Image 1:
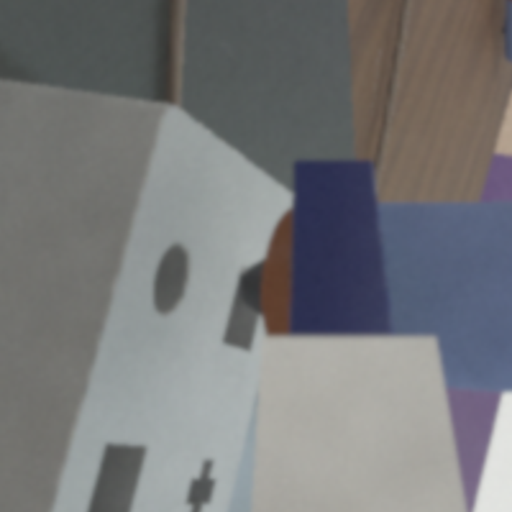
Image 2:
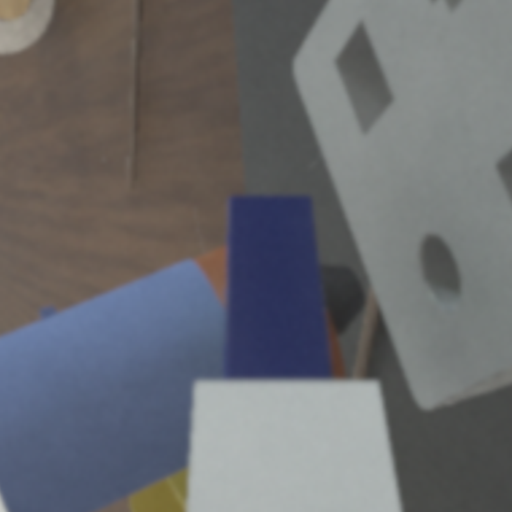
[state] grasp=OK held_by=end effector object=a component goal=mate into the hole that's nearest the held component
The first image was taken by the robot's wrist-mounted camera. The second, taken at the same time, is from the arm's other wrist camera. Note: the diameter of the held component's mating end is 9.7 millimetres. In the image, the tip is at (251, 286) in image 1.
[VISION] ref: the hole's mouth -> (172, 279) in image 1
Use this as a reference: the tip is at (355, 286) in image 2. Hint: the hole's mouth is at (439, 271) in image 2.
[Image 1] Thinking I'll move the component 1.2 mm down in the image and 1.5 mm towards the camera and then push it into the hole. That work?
Not yet. Tilt the component's back end 8.6° down in the image and 6.1° away from the camera, pivoting on its tip. Then make that move, and push it straight in.
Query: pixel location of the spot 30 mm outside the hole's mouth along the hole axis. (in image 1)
(375, 322)
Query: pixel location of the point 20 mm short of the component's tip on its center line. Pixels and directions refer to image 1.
(387, 291)
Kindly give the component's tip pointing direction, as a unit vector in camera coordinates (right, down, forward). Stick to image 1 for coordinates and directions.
[-0.90, 0.05, 0.43]
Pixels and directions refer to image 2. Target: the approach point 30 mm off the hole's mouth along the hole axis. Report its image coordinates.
(225, 331)
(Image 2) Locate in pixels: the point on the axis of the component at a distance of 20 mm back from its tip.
(213, 349)
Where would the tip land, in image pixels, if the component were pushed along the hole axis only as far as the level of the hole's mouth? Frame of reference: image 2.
(431, 265)
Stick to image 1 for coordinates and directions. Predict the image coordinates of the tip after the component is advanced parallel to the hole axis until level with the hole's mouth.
(179, 271)
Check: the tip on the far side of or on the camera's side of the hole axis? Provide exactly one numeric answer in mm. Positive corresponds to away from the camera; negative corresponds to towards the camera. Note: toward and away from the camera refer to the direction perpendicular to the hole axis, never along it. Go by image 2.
+1.6
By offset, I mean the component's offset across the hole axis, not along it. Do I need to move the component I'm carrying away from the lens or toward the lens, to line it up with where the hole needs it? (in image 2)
I need to move it toward the lens.
